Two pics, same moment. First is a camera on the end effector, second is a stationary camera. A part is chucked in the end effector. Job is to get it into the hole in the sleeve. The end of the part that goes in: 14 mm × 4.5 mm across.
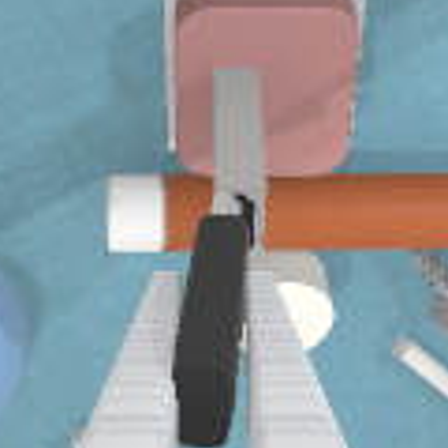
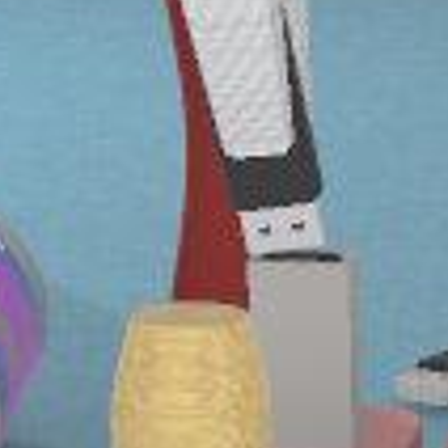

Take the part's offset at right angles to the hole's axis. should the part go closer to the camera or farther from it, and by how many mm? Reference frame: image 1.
farther from the camera, 2.0 mm
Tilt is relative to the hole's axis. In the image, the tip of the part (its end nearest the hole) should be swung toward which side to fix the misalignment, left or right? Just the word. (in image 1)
left
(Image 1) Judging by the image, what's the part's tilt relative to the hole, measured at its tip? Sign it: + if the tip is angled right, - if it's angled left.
5.0°
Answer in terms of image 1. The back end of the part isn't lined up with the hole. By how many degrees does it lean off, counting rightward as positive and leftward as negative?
-5.0°
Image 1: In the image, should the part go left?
No
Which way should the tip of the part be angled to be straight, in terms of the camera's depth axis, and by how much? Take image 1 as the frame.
Toward the camera, 10.0°
